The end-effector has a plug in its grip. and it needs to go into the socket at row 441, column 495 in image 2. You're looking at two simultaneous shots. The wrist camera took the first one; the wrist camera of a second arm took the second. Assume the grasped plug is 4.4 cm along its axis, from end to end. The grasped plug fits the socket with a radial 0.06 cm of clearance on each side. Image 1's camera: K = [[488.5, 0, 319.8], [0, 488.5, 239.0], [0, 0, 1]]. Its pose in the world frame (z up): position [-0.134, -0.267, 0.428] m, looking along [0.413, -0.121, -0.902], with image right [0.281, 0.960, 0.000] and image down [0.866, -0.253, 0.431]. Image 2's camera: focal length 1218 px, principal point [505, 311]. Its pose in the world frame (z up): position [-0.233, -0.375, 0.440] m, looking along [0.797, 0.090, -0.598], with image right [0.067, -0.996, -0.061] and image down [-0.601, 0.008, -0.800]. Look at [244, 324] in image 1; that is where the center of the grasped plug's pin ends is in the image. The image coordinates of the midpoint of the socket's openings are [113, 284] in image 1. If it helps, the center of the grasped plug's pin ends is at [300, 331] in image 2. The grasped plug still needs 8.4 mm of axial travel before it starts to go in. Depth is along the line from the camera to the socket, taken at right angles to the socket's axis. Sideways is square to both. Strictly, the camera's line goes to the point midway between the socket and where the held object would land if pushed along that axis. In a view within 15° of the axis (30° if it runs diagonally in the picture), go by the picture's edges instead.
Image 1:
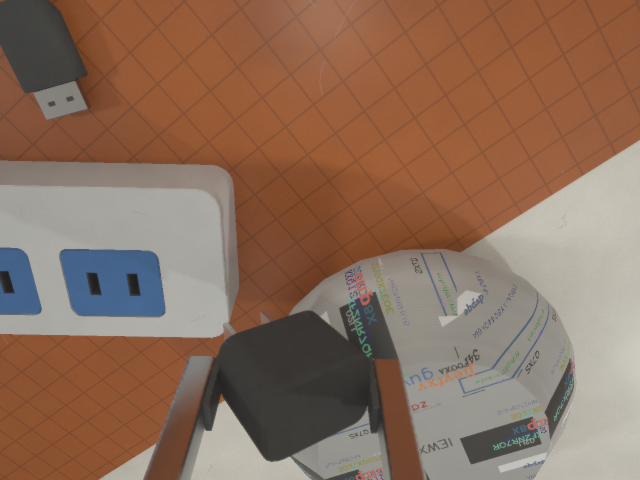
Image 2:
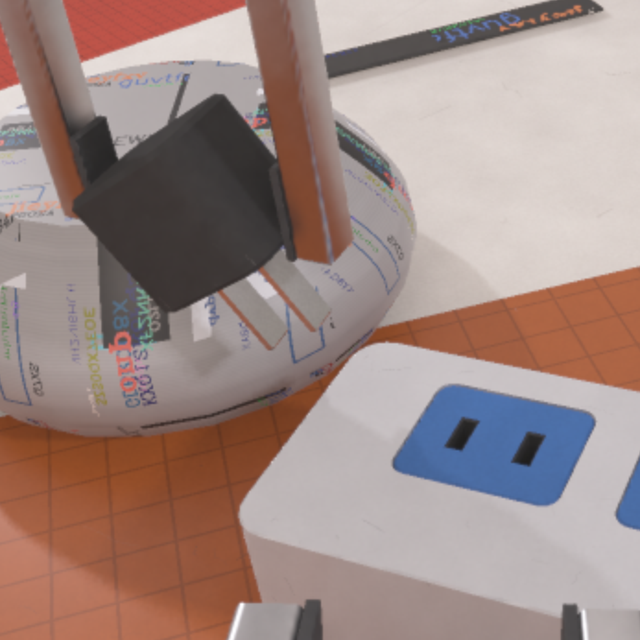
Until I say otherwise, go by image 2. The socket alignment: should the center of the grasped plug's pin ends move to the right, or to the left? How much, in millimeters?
32.1 mm right

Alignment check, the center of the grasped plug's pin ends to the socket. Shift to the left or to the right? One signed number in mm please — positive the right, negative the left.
32.1

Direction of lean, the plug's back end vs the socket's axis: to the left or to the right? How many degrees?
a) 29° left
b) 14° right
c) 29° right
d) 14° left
a

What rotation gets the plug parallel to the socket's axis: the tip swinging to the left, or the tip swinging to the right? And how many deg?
29° left

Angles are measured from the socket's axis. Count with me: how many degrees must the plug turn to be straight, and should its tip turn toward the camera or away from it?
17 degrees, away from the camera.

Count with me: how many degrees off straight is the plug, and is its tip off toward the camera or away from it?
17 degrees, toward the camera.

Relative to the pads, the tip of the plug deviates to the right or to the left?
Right

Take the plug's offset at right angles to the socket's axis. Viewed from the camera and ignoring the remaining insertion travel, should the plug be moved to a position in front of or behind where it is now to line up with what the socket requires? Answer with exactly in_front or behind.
in_front

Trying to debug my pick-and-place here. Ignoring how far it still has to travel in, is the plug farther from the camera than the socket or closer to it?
Farther
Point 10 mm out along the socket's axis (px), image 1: [101, 301]
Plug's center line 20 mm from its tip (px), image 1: [274, 358]
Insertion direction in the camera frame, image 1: [0.00, -0.43, 0.90]
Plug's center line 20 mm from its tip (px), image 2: [232, 251]
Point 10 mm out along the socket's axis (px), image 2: [491, 398]
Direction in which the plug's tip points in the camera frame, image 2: [0.57, 0.74, 0.35]
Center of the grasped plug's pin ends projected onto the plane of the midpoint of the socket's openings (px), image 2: [307, 365]
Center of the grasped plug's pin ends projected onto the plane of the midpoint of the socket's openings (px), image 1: [247, 309]
